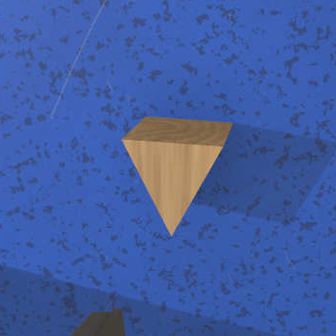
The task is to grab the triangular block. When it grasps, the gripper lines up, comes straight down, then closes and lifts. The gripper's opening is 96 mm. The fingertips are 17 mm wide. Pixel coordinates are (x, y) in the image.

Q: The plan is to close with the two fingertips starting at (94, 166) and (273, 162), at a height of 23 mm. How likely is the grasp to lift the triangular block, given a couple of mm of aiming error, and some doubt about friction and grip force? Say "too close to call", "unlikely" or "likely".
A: too close to call
